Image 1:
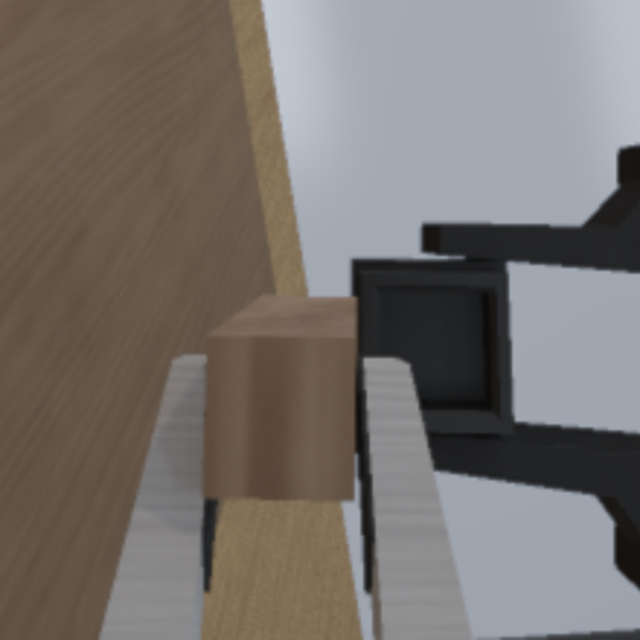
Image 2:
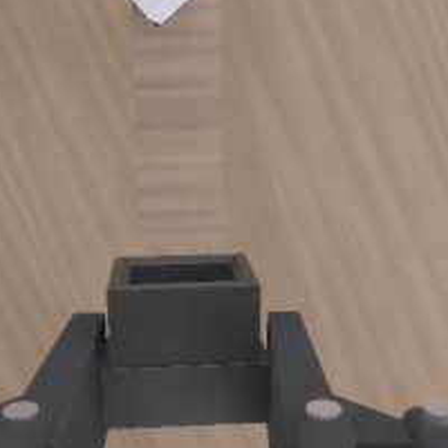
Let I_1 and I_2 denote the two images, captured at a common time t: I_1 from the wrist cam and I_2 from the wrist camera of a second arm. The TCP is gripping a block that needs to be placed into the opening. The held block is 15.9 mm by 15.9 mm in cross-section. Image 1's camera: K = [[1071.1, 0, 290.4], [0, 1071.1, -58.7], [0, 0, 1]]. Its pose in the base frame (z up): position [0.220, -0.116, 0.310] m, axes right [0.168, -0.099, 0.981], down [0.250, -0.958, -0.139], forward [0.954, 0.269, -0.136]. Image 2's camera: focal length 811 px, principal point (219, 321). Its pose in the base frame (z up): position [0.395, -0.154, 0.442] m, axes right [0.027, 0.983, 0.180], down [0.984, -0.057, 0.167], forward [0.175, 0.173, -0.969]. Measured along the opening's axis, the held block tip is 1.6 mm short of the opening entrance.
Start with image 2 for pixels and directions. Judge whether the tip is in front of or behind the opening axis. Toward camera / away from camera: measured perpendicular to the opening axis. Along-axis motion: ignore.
behind
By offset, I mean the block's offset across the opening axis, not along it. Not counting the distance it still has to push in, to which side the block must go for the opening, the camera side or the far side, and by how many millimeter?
To the camera side, 21.0 mm.
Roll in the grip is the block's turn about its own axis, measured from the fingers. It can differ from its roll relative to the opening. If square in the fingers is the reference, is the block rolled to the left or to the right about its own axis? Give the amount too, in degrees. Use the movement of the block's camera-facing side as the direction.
0.2° right
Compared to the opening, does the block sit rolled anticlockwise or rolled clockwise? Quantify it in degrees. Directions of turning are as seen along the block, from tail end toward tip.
0.0°
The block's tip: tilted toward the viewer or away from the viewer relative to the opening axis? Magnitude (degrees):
0.0°
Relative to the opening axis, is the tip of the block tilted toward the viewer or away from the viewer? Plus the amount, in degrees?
0.0°
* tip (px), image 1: (308, 346)
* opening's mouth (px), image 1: (435, 351)
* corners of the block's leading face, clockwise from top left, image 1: (261, 295), (356, 297), (356, 398), (260, 396)
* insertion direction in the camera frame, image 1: [0.06, 0.26, 0.96]
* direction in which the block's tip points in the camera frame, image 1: [0.06, 0.26, 0.96]
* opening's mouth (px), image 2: (182, 268)
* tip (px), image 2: (181, 238)
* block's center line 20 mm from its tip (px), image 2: (178, 137)
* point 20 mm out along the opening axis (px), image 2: (178, 153)
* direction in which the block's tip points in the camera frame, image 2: [0.02, 0.96, 0.28]
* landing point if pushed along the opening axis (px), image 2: (181, 246)
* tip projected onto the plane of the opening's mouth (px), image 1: (308, 345)
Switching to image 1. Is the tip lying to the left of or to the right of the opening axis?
left
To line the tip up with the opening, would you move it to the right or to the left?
right
